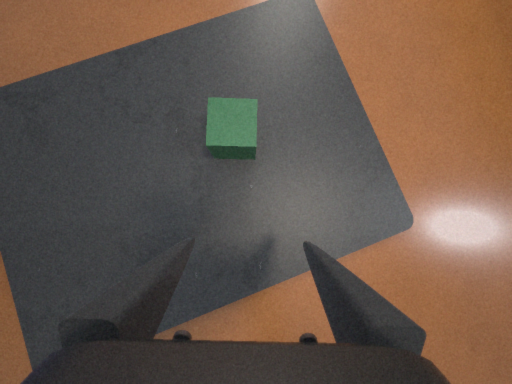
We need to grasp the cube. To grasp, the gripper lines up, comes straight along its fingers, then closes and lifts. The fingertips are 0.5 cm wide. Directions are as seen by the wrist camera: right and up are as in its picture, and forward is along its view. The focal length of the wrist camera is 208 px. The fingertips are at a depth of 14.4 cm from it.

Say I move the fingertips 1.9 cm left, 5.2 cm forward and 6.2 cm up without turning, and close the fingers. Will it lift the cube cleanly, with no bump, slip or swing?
No.

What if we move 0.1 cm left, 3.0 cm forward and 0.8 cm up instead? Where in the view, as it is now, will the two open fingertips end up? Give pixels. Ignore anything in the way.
[204, 222] and [293, 225]

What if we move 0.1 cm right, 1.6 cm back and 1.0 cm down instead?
[189, 262] and [310, 265]
